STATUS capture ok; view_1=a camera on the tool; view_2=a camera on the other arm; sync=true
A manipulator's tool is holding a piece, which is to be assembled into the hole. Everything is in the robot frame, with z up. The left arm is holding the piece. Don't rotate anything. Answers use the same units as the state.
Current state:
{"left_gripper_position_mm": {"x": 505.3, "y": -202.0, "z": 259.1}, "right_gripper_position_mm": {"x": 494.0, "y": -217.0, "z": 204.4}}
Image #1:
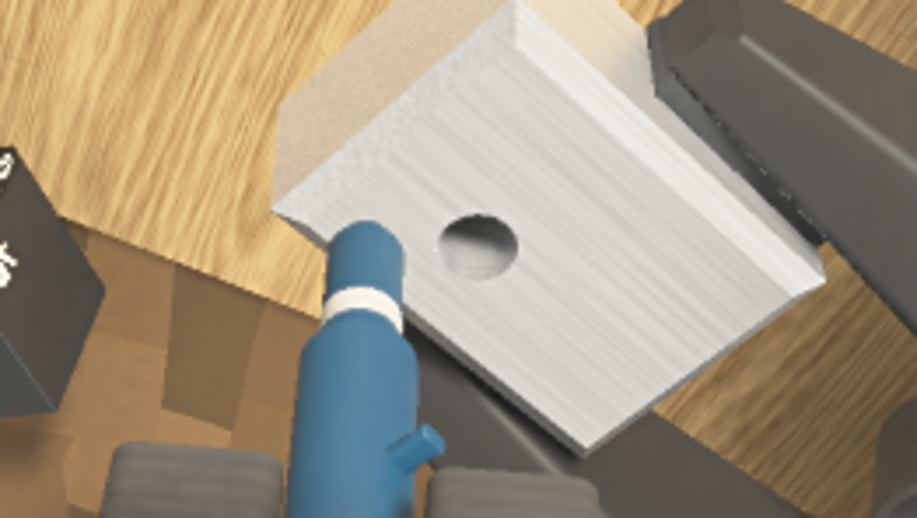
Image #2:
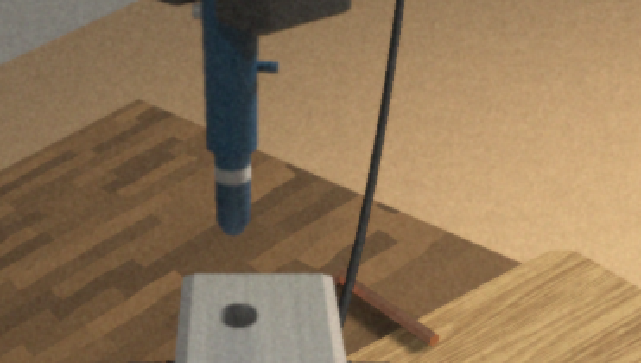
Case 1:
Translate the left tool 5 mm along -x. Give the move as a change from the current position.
{"x": -5.0, "y": 0.0, "z": 0.0}
